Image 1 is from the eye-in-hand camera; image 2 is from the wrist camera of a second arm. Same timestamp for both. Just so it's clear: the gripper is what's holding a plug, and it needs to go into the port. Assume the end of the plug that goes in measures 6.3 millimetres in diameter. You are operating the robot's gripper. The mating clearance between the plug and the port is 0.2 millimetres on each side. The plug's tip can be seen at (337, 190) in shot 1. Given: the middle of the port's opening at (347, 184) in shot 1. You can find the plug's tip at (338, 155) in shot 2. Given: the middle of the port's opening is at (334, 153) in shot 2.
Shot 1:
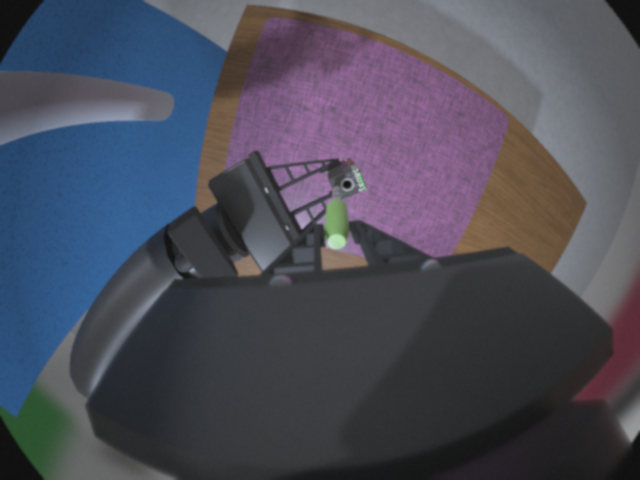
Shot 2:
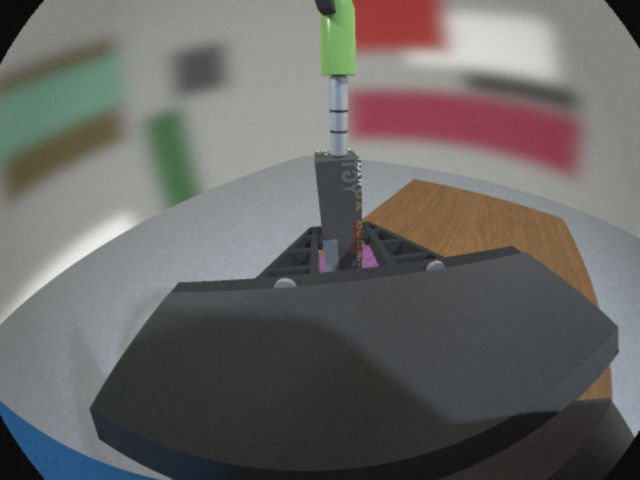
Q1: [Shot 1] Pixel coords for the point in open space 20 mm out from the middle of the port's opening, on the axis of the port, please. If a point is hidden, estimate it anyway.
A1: (350, 192)
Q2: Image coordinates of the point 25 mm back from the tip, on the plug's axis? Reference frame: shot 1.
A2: (337, 205)
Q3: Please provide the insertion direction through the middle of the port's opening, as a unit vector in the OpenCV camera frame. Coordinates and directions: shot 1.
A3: [0.00, -0.46, 0.89]
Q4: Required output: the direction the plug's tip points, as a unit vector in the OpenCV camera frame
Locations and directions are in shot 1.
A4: [0.06, -0.54, 0.84]
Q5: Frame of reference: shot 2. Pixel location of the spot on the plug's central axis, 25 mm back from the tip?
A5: (338, 88)
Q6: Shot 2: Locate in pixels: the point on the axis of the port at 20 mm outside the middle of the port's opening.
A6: (330, 104)
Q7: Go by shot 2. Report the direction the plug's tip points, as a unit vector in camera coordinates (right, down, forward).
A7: [0.02, 0.80, 0.60]
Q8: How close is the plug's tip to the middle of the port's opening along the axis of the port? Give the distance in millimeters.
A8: 0.4 mm
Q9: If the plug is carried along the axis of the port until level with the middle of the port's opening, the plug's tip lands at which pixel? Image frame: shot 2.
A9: (338, 156)
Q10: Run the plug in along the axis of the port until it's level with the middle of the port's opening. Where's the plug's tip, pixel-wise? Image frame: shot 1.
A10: (337, 190)
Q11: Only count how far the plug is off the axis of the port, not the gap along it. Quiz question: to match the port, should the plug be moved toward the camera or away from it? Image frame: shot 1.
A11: Toward it
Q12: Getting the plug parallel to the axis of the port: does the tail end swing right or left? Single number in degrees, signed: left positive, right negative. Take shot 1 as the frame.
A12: -4.9
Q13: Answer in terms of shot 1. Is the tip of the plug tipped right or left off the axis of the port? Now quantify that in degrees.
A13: 4.9 deg right
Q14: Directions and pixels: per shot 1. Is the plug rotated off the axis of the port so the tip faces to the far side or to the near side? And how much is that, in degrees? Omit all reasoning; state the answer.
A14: 4.0 deg to the near side
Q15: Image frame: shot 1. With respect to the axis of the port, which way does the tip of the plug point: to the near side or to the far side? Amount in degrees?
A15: 4.0 deg to the near side
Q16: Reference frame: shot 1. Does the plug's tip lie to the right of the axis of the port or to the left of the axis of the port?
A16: Left
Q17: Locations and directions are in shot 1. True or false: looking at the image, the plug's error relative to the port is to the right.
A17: False
